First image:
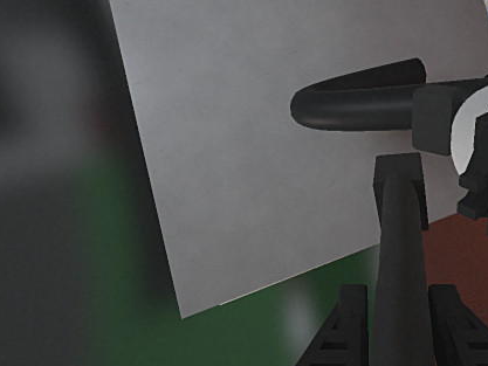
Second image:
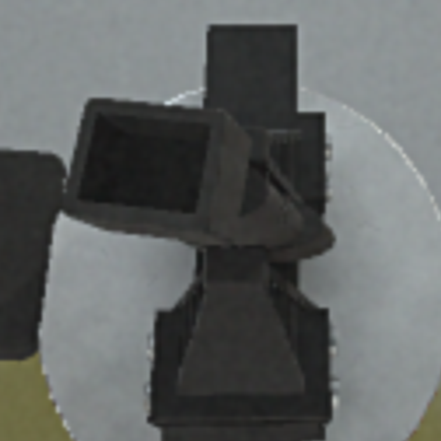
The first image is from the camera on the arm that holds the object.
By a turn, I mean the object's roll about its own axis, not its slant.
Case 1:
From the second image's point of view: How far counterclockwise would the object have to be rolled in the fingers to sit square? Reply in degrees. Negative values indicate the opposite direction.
9
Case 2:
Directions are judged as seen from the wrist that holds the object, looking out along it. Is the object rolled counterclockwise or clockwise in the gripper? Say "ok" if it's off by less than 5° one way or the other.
Counterclockwise
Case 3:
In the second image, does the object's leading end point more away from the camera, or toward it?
Toward
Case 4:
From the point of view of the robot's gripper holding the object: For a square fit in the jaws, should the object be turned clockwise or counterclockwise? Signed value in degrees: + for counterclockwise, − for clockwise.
-9
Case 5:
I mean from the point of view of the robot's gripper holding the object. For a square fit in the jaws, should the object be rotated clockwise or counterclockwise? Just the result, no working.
Clockwise
